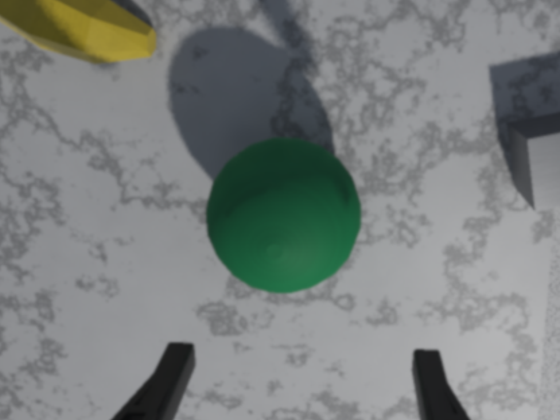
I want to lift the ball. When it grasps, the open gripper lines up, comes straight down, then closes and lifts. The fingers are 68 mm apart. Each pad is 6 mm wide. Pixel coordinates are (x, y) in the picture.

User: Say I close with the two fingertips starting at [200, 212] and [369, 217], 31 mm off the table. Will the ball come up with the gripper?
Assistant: Yes
